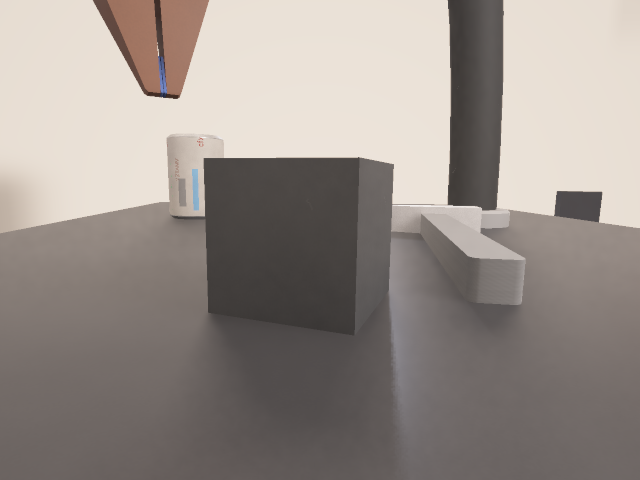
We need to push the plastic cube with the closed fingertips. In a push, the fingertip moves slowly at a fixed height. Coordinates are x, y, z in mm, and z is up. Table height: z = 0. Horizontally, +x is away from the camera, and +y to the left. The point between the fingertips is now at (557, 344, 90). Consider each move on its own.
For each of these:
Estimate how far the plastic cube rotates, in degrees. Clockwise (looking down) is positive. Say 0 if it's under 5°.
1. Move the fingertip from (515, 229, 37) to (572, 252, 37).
-29
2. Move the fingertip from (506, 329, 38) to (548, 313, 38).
31
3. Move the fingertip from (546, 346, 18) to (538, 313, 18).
-7
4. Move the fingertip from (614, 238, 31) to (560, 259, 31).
14
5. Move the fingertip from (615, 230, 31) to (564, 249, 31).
18
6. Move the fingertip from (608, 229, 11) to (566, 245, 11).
15
